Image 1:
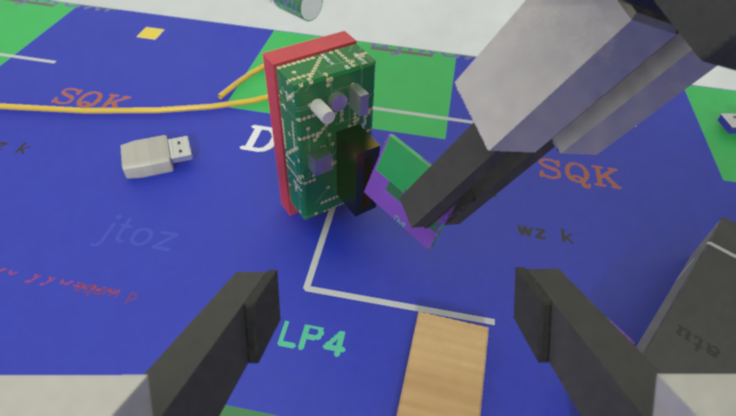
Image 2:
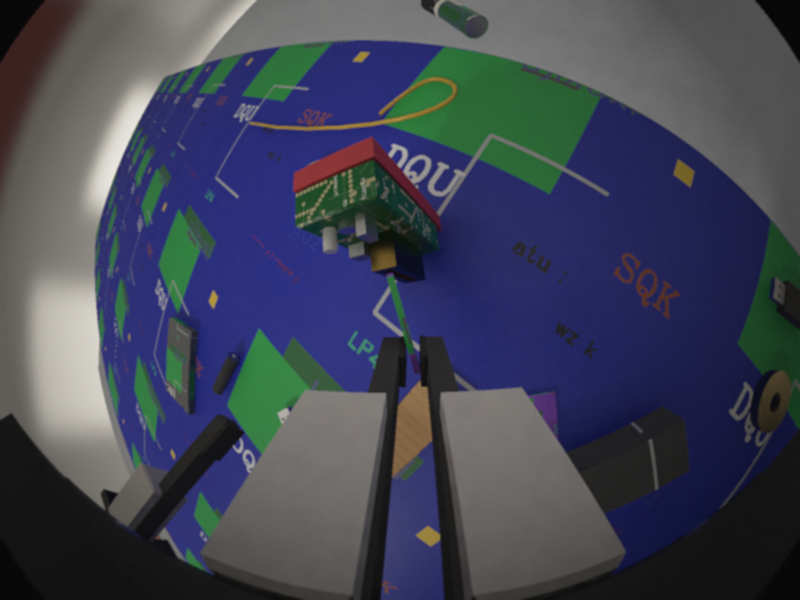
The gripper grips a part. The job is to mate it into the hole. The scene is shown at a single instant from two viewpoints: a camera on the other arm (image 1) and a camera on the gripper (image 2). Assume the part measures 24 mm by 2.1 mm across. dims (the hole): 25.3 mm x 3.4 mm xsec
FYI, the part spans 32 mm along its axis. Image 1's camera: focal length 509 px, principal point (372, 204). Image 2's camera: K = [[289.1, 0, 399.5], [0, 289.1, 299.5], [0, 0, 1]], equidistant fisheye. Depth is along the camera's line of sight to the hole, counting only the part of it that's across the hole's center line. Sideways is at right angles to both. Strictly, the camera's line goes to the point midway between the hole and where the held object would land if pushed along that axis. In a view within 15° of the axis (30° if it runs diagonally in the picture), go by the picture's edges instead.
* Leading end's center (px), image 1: (377, 163)
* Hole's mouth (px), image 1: (367, 182)
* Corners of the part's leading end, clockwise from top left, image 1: (387, 134), (391, 133), (367, 190), (363, 192)
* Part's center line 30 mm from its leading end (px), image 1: (441, 217)
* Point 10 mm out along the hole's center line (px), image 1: (382, 200)
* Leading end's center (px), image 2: (392, 281)
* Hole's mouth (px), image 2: (401, 276)
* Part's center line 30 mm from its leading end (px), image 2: (415, 364)
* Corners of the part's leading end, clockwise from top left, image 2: (385, 274), (392, 272), (396, 286), (391, 288)
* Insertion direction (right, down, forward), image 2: [-0.12, -0.98, 0.14]
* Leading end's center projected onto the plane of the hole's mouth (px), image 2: (390, 270)
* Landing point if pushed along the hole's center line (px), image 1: (370, 156)

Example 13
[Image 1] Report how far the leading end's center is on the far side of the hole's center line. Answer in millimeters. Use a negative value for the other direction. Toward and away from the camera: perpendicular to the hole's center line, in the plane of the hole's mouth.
-9.8

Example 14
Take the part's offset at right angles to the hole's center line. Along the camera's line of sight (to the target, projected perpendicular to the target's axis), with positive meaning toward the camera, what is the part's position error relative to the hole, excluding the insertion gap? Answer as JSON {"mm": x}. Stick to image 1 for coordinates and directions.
{"mm": 9.8}

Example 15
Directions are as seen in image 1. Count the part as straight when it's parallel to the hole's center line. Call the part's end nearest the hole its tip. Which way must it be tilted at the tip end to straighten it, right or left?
right

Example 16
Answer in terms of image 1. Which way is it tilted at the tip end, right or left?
left

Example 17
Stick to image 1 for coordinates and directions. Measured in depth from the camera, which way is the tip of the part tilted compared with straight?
Toward the camera

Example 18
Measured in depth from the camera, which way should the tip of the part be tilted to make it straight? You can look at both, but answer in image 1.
Away from the camera

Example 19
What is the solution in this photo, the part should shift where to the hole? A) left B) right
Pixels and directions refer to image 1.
A

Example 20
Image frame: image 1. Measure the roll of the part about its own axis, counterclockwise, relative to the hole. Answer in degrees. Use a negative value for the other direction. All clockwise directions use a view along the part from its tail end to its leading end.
-21

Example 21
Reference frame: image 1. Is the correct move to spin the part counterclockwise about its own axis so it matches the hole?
Yes
